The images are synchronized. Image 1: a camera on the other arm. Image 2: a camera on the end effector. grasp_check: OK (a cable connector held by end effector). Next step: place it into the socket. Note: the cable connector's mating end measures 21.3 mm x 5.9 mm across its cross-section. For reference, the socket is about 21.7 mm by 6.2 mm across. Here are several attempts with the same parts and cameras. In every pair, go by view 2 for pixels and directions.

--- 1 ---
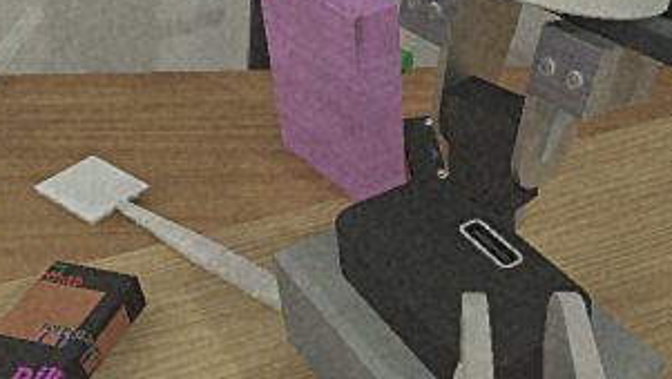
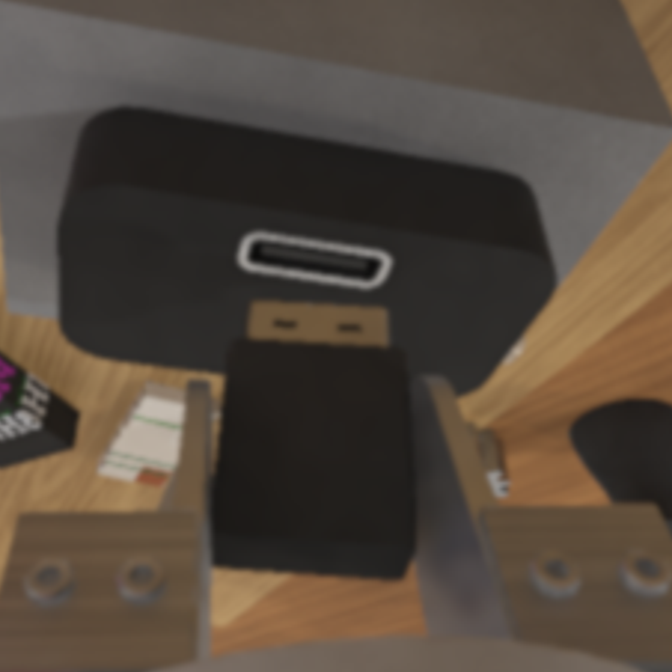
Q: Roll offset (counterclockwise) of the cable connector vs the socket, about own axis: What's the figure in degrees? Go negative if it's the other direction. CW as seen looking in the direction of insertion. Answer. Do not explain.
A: 11
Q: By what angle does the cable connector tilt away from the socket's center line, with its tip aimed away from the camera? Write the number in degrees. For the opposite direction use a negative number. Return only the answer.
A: -1
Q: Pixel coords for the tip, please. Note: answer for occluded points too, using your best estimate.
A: (316, 315)

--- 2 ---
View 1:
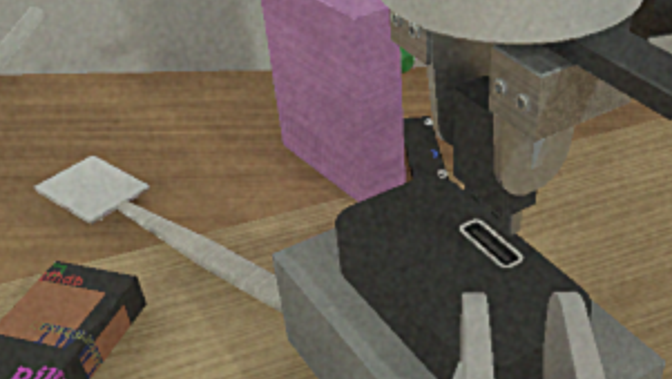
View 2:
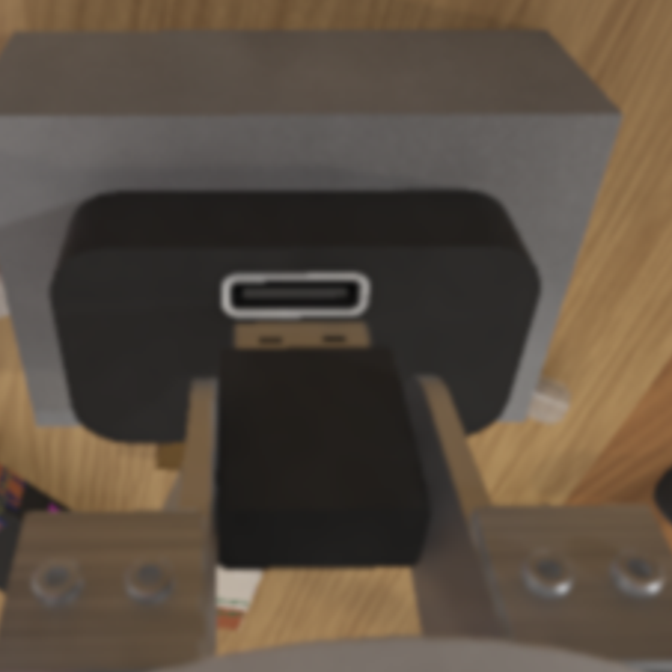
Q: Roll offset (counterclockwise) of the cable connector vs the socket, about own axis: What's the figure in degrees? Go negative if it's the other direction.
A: 0
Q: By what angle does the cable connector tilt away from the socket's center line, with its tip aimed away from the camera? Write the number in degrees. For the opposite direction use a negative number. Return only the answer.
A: 0
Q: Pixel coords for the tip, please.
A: (299, 337)
